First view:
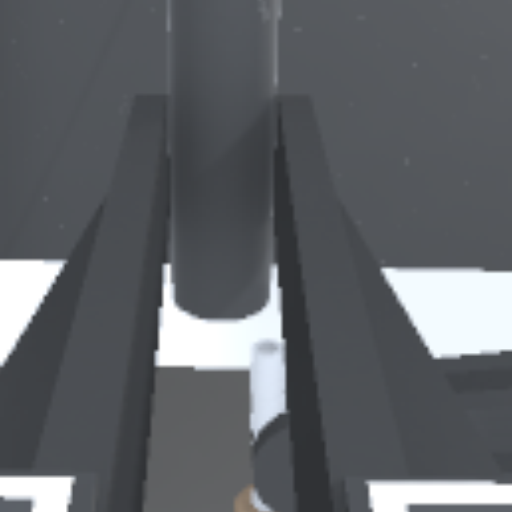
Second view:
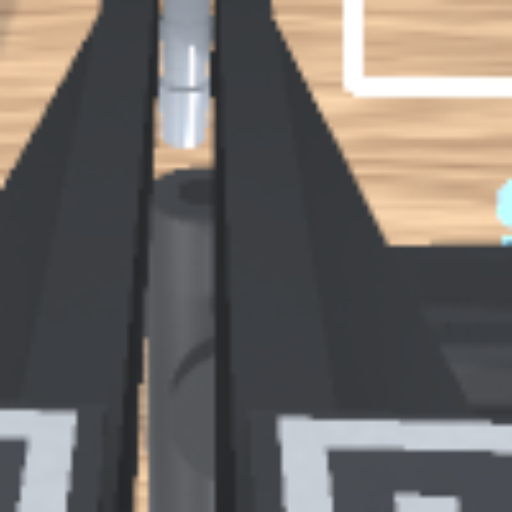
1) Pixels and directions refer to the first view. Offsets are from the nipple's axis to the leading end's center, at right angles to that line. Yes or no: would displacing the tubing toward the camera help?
No
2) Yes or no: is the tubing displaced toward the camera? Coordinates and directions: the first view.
Yes
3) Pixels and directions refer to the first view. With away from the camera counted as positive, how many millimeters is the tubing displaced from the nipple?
-1.6 mm
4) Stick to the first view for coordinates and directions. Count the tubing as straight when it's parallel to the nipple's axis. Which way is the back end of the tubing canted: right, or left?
It's canted right.
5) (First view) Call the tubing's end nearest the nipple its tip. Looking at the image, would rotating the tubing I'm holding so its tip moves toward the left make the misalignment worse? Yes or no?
Yes
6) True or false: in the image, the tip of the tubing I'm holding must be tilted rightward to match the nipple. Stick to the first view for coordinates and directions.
True
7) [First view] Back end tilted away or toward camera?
toward
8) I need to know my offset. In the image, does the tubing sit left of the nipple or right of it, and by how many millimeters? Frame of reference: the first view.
Left of it, 4.8 mm
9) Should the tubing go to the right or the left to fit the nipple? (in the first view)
It should go to the right.
